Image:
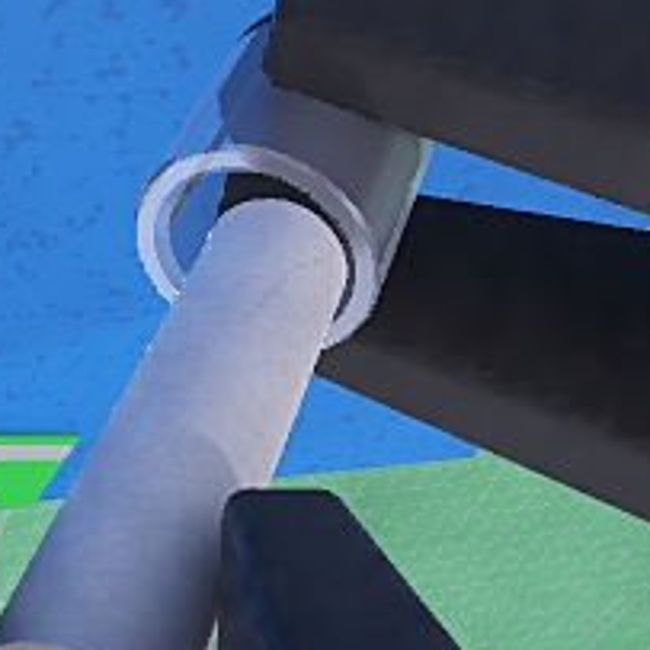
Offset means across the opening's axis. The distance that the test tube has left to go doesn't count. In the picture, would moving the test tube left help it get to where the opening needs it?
Yes

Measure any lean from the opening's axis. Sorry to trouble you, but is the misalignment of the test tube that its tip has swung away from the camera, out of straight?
Yes

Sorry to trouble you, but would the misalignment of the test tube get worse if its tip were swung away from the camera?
Yes

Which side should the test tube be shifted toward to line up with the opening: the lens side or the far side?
the far side
